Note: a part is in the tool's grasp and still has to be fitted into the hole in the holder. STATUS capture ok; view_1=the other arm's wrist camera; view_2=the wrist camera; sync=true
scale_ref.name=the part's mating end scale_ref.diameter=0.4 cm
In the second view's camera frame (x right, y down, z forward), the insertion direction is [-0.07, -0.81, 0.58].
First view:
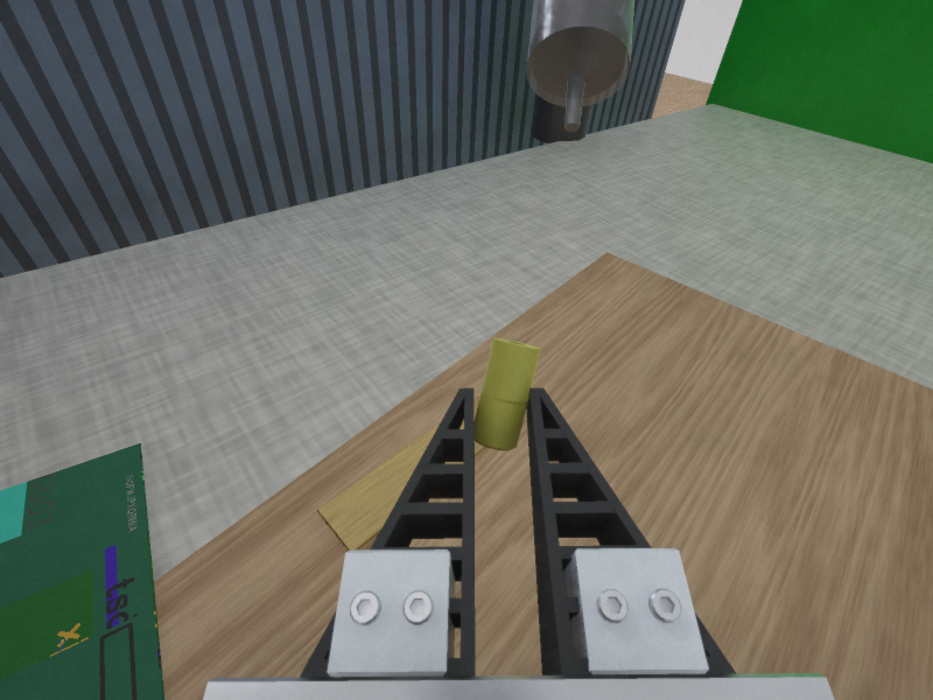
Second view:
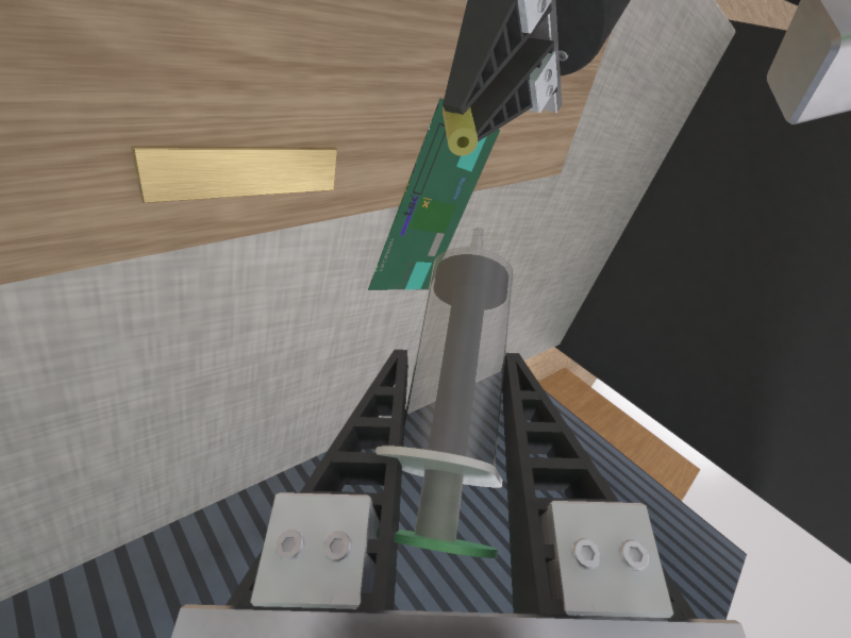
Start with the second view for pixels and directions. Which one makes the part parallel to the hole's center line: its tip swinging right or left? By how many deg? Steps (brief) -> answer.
Tip at (478, 230)
50 mm back along its center line: (455, 390)
If it were straight, that would be at (507, 377)
The difference has a component of 55.2 px left
At about 4.14 px/mm, that's 55.2 / 4.14 = 13.3 mm
Its back end leans asin(13.3 / 50) = 15° that way, so its tip points right
Answer: Left, 15°
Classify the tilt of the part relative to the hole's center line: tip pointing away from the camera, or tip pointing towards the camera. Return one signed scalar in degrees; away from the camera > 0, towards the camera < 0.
-8
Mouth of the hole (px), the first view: (517, 343)
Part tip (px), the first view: (572, 127)
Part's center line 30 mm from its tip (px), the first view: (582, 12)
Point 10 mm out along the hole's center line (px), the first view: (527, 300)
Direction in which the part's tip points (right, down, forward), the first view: [-0.11, 0.98, -0.18]
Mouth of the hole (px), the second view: (463, 142)
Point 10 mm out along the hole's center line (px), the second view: (466, 157)
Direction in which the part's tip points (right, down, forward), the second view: [0.16, -0.90, 0.42]
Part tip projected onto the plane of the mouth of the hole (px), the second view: (460, 140)
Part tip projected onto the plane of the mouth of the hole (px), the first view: (520, 344)
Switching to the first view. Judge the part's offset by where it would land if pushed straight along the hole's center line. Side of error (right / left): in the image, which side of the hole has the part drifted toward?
Right
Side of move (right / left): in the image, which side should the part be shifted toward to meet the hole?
Left
